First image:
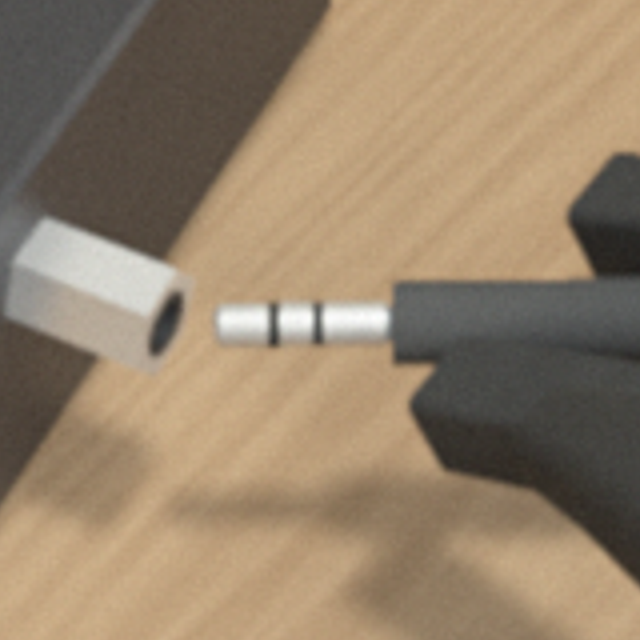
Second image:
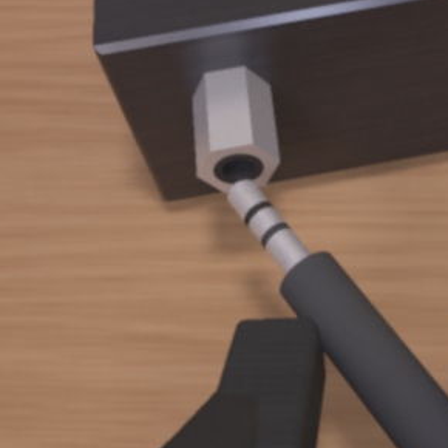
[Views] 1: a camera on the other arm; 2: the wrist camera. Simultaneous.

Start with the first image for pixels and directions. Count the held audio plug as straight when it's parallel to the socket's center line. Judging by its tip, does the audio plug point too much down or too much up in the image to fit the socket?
down
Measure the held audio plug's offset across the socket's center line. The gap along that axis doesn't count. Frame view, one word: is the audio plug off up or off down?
up
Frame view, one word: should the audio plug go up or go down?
down
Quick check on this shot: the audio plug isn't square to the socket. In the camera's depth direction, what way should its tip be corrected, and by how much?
Away from the camera, 14°
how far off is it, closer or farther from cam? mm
closer, 2.1 mm
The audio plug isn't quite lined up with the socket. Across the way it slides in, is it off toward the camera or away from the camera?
toward
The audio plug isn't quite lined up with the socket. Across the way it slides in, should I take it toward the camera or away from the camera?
away
